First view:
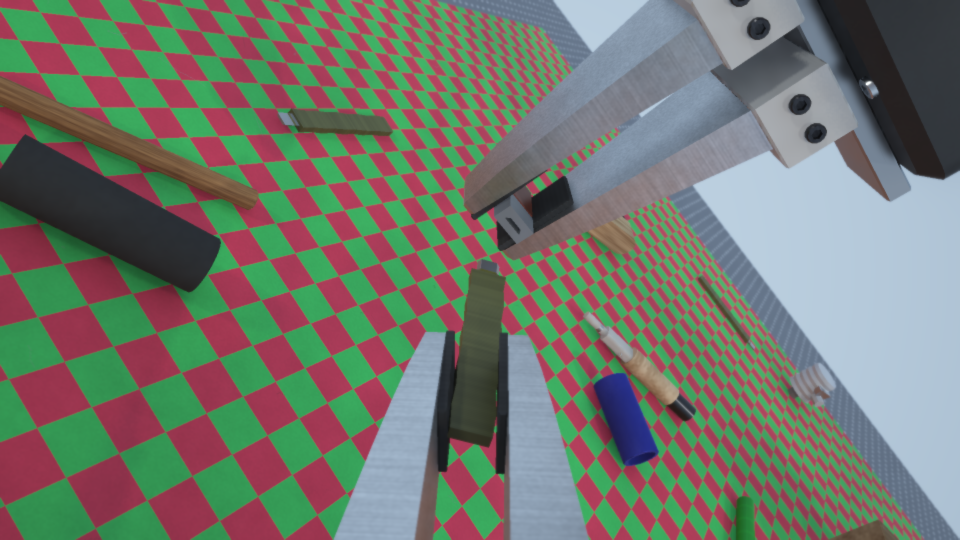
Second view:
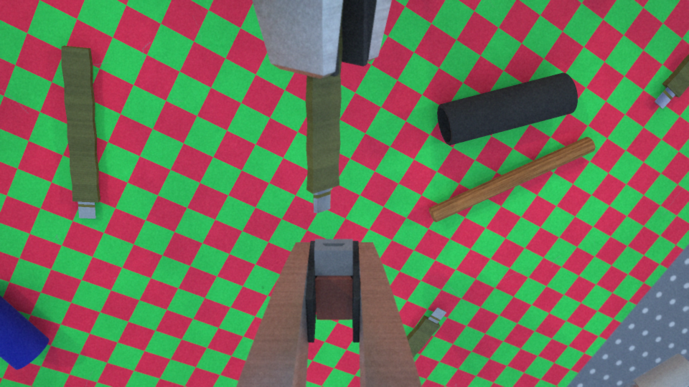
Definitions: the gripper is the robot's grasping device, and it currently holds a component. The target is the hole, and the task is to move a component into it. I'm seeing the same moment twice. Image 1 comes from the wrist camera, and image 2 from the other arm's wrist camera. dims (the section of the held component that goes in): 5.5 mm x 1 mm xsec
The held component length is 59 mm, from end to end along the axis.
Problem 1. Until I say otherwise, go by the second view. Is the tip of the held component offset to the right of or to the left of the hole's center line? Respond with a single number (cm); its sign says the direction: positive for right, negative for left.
-0.3

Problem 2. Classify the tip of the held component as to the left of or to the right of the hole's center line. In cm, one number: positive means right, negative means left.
-0.3

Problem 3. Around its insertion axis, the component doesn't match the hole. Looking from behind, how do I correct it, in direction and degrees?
Clockwise by 37°

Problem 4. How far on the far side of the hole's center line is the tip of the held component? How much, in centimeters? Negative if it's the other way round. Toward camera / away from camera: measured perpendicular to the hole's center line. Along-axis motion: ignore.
1.0

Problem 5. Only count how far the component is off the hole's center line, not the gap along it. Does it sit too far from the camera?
Yes.

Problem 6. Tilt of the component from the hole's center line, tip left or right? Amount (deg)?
Left, 1°

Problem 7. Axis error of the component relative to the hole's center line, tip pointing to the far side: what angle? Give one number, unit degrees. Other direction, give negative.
-1
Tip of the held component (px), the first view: [489, 262]
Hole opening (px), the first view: [513, 225]
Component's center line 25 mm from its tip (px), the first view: [482, 322]
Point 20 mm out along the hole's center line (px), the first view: [514, 268]
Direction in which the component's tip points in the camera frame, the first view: [0.07, -0.53, 0.85]
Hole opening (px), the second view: [333, 244]
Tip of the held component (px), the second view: [323, 210]
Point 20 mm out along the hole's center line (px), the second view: [332, 174]
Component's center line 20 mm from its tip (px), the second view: [323, 140]
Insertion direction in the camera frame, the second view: [0.00, 0.87, 0.49]
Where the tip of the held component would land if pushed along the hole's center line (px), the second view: [323, 224]
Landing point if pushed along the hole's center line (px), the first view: [489, 253]
